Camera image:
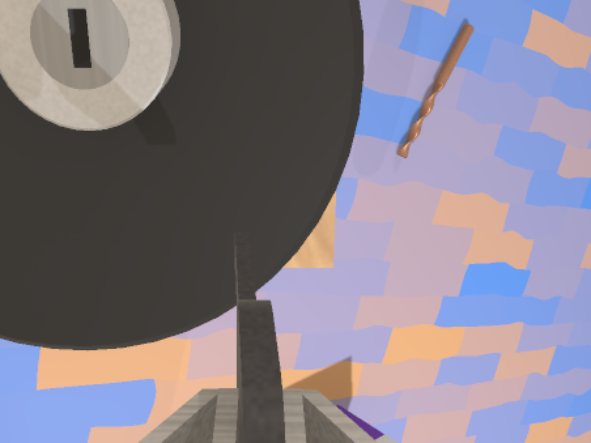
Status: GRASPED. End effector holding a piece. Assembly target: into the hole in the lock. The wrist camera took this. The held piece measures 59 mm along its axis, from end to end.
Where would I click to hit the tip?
(241, 245)
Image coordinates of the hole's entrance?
(79, 38)
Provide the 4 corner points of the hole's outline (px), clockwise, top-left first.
(67, 8), (85, 8), (91, 67), (73, 67)
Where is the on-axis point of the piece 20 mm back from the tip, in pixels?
(246, 314)
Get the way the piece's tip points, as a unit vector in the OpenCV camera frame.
[-0.06, -0.51, 0.86]
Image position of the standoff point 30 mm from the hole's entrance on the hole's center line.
(11, 63)
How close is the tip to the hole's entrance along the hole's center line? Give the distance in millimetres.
Unclear from nearly end-on: probably 0 to 5 mm. A look from the side would settle it.
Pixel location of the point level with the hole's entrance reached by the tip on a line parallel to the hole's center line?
(241, 242)
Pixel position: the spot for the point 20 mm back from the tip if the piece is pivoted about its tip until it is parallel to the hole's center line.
(239, 300)
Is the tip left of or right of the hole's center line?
Right
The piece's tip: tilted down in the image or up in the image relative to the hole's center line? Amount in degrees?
5 deg up
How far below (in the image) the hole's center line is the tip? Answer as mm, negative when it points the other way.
28.7
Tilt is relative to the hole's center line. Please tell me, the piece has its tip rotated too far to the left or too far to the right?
Too far to the left.
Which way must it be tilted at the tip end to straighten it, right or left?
right
